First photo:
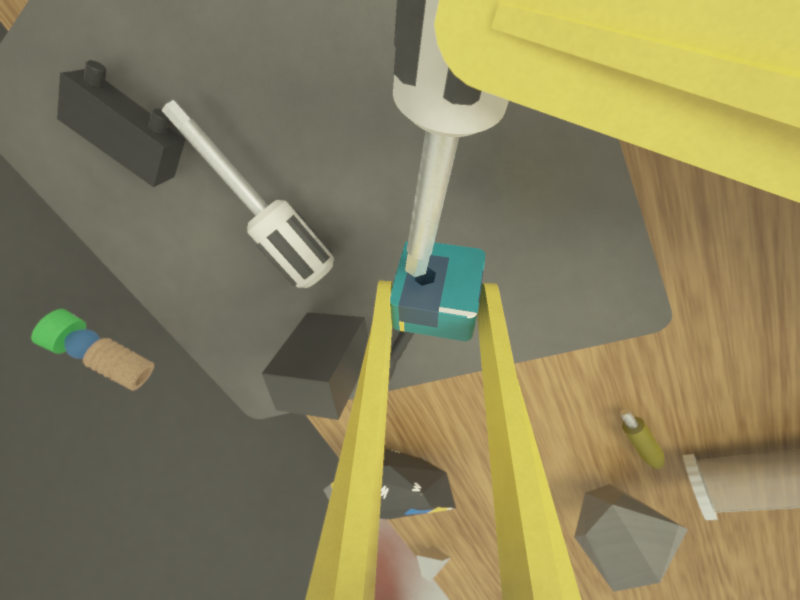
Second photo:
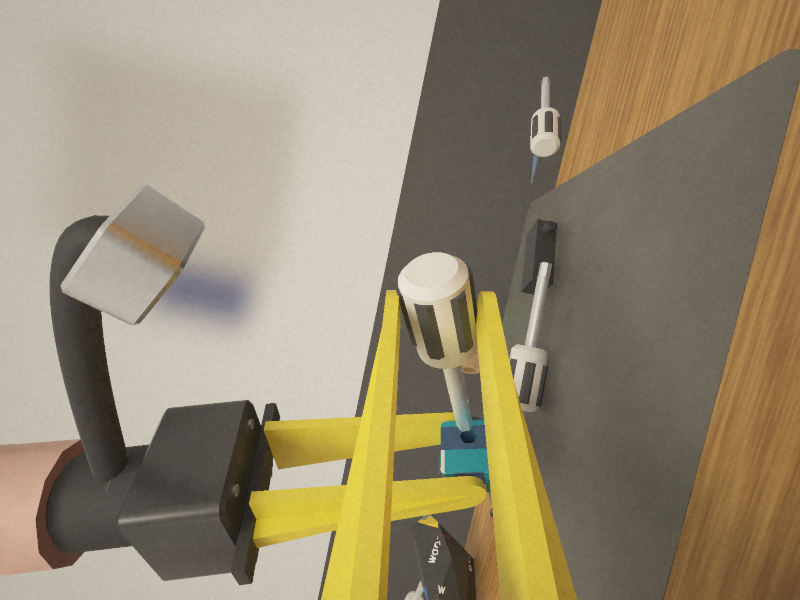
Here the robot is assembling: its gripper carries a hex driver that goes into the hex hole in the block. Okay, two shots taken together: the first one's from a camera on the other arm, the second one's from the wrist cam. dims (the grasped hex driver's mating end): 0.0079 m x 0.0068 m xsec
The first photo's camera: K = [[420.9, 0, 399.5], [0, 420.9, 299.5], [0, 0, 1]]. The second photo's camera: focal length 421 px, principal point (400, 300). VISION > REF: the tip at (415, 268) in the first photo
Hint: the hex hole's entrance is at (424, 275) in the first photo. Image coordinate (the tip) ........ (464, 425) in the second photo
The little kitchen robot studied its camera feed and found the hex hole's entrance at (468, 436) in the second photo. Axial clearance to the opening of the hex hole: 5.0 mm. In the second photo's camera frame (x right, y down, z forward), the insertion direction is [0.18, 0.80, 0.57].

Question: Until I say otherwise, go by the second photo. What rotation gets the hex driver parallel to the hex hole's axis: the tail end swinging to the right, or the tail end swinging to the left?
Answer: Right

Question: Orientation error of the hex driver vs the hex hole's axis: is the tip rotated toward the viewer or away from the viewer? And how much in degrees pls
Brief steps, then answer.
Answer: Tip at (464, 425)
50 mm back along its center line: (451, 362)
If it were straight, that would be at (453, 350)
The difference has a component of 10.8 px toward the viewer
At about 1.66 px/mm, that's 10.8 / 1.66 = 6.5 mm
Its tail end leans asin(6.5 / 50) = 7° that way, so its tip points away from the viewer
Answer: 7° away

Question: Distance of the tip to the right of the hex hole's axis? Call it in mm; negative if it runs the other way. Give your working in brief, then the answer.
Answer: Tip at (464, 425), hex hole at (468, 436)
Gap along the axis ≈ 5.0 mm
Pushed straight in, it lands at (465, 431)
Its miss has a component of 1.9 px to the left
Scale that way ≈ 2.04 px/mm
Offset = 1.9 / 2.04 = 0.9 mm
Answer: -0.9

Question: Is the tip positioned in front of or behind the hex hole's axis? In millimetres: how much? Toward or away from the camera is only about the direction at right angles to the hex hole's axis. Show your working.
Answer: The second photo: tip at (464, 425), hex hole at (468, 436)
The first photo: tip at (415, 268), hex hole at (424, 275)
Let g be the gap along the axis, d the offset away from the second photo's camera, and s the offset to the right in the second photo
s ≈ -0.9 mm
In the second photo it looks 5.2 mm out along the axis: 0.59 g + 0.8 d = 5.2
In the first photo it looks -2.9 mm across the axis (right is positive): -1.0 d + 0.1 s = -2.9
Solving: g = 5.0 mm, d = 2.8 mm
Answer: 2.8 mm behind

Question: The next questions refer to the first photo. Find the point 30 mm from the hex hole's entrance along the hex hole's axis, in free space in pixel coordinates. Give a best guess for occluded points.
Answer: (425, 211)

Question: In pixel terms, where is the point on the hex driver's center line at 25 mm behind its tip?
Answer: (426, 216)

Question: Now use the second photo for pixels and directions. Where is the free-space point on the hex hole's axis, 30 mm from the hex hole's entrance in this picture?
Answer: (462, 394)

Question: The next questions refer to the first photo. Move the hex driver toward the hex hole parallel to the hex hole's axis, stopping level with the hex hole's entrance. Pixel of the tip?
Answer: (415, 277)

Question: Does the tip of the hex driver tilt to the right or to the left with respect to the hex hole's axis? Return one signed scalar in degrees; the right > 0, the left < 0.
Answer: -7

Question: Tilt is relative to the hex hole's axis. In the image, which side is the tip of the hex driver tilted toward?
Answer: Left
